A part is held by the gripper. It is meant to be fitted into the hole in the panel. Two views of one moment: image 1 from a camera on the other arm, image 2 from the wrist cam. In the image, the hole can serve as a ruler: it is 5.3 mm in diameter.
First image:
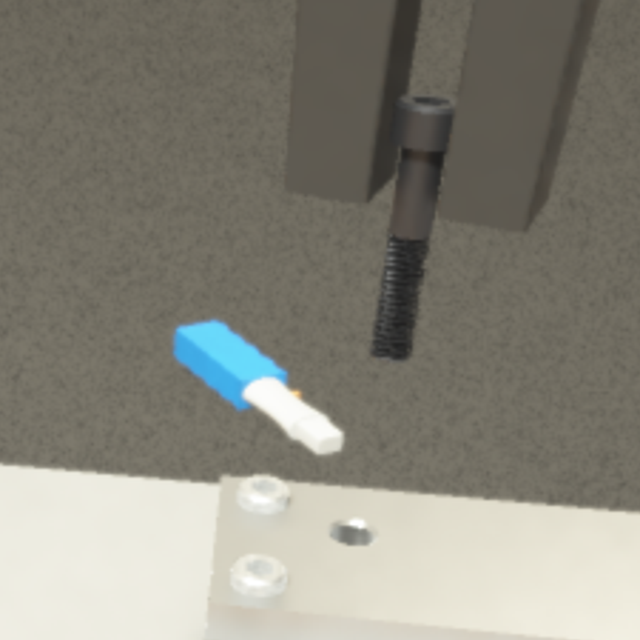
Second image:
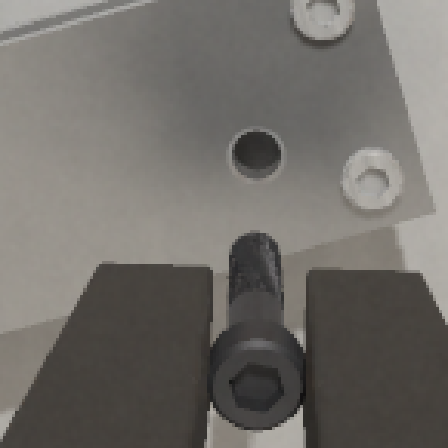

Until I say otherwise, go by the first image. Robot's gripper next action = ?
Swing the part's rear end 5 deg toward the viewer, pivoting on its tip. Move the part 0.9 mm to the left and 5.0 mm toward the viewer. Then slide it straight in.
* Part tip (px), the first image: (389, 355)
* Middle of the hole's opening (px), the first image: (352, 532)
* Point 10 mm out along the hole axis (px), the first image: (364, 460)
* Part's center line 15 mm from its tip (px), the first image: (410, 229)
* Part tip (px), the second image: (254, 255)
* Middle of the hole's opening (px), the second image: (256, 156)
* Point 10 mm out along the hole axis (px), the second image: (255, 176)
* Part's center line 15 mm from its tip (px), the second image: (255, 317)
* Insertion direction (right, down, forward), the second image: [0.01, -0.19, 0.98]
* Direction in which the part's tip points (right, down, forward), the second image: [-0.01, -0.28, 0.96]
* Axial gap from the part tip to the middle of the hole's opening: 21.4 mm
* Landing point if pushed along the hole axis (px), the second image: (256, 202)
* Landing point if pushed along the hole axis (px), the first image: (363, 513)
